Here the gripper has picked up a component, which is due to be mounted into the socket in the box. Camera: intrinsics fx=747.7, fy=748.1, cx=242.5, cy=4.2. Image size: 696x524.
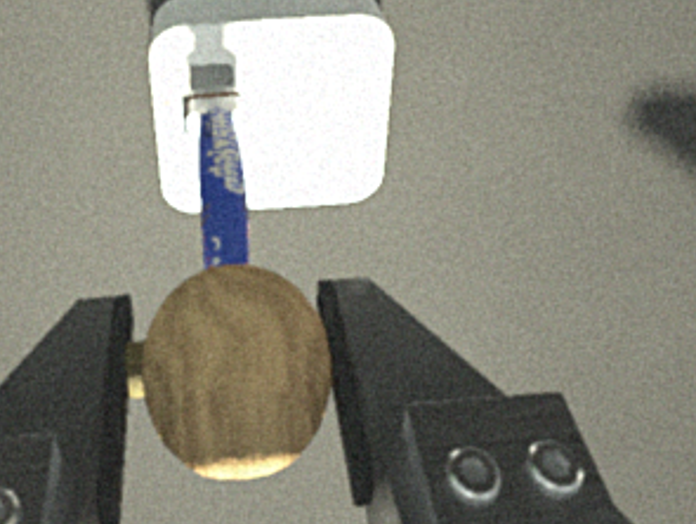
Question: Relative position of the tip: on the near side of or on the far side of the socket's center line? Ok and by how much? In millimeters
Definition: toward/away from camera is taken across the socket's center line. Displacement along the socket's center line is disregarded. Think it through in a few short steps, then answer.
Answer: Tip at [214, 112], socket at [207, 100]
Gap along the axis ≈ 0.4 mm
Pushed straight in, it lands at [214, 111]
Its miss has a component of 11.1 px to the far side
Scale that way ≈ 4.08 px/mm
Offset = 11.1 / 4.08 = 2.7 mm
=> far side, 2.7 mm

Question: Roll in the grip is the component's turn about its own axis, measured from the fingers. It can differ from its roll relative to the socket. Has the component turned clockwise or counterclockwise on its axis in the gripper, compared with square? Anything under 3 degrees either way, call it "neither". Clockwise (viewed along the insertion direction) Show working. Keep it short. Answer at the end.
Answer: Across its tip, its midline runs from [195, 113] to [234, 110]
Square in the fingers, that would run from [195, 113] to [234, 110]
So it's rolled about 0°
=> neither

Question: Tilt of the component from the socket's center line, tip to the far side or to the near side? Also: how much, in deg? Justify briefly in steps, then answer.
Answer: Tip at [214, 112]
50 mm back along its center line: [232, 320]
If it were straight, that would be at [227, 327]
The difference has a component of 6.0 px to the near side
At about 4.76 px/mm, that's 6.0 / 4.76 = 1.3 mm
Its tail end leans asin(1.3 / 50) = 1° that way, so its tip points to the far side
=> far side, 1 degree

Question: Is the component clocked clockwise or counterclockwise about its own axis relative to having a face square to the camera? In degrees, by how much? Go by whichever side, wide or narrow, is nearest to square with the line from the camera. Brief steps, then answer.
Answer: Across its tip, its midline runs from [195, 113] to [234, 110]
Square to the camera, that would run from [195, 114] to [234, 110]
So it's rolled about 1° clockwise
=> clockwise, 1 degree

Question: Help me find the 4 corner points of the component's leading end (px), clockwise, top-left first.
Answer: [193, 87], [233, 84], [235, 136], [197, 138]

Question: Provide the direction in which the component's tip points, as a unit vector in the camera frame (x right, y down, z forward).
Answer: [-0.08, -0.46, 0.89]
